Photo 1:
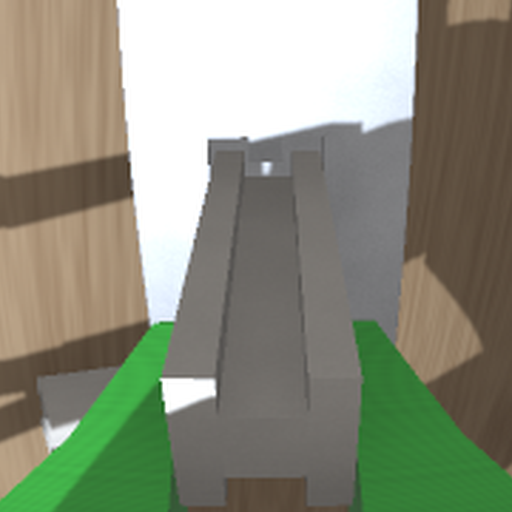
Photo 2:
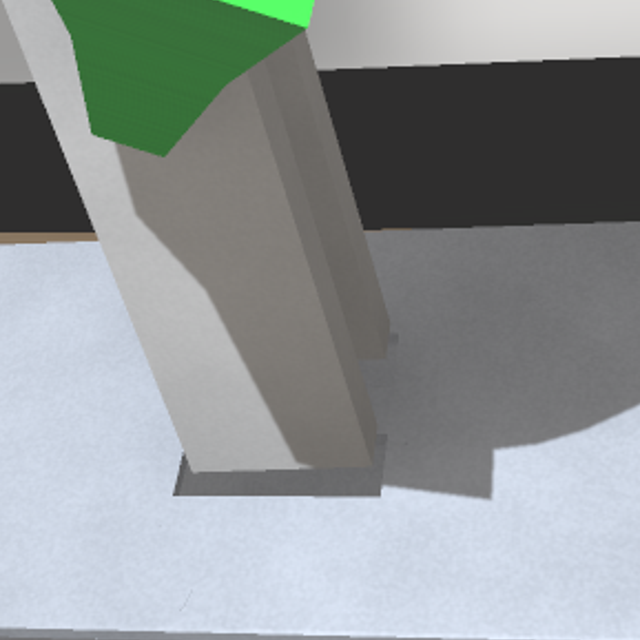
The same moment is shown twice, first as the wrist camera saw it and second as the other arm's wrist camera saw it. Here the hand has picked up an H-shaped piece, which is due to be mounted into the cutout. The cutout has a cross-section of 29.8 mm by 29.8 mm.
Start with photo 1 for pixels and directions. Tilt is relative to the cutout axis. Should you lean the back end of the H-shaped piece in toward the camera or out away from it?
away
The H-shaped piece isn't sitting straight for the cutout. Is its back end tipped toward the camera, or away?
Toward
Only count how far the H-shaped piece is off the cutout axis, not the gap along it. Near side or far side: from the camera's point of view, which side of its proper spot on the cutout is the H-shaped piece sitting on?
Far side
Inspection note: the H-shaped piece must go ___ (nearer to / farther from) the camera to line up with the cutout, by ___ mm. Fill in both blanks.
Nearer to, 1.1 mm
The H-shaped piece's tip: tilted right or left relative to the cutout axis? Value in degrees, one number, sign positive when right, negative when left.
0
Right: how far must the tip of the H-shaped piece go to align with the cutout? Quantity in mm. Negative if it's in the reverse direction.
-0.6
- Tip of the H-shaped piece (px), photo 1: x=268, y=198
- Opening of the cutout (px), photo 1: x=266, y=189
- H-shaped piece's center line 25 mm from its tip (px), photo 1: x=267, y=242
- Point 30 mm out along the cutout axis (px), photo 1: x=265, y=248
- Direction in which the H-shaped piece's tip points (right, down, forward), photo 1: [-0.03, -0.25, 0.97]
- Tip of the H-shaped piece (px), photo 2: x=294, y=395
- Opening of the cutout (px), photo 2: x=290, y=411
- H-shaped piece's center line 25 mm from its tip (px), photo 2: x=252, y=271
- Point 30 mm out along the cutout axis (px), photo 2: x=249, y=261
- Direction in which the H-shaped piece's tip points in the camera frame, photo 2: [0.24, 0.84, 0.49]
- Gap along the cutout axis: 2.8 mm
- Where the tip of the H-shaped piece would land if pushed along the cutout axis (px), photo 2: x=298, y=408
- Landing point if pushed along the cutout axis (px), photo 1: x=268, y=193
